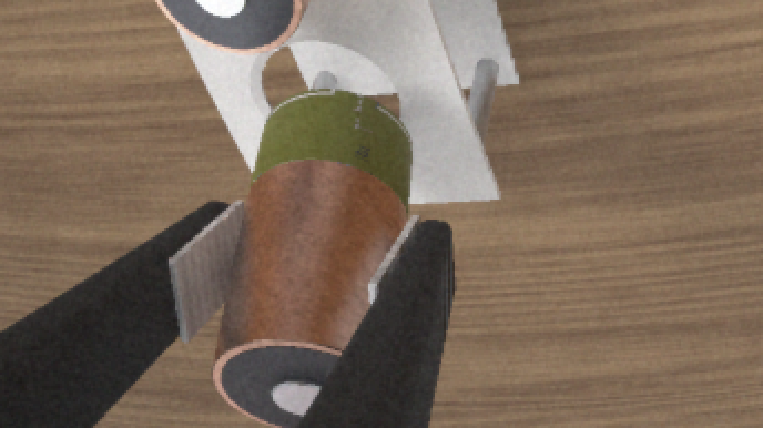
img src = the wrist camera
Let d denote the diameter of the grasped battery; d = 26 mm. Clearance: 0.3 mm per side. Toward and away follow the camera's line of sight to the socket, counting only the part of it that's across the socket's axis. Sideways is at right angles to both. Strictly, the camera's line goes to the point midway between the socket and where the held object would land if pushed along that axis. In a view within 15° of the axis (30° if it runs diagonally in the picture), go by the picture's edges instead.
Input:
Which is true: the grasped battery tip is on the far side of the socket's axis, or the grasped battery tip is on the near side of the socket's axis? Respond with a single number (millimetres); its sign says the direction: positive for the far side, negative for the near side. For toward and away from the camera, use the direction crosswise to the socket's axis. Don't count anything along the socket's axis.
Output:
-2.7

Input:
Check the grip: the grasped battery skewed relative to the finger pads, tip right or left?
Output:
left

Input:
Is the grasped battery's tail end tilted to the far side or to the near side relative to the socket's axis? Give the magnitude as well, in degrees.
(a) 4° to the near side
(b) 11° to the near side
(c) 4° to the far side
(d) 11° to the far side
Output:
a

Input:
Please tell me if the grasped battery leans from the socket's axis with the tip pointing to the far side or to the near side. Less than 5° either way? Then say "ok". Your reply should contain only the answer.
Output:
ok
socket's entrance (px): (328, 100)
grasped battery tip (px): (337, 143)
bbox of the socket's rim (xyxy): [259, 44, 399, 151]
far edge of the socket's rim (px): (313, 145)
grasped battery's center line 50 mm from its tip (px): (304, 393)
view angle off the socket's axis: 47°
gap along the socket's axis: 11.4 mm
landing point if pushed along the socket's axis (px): (353, 99)
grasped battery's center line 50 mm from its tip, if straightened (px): (258, 390)
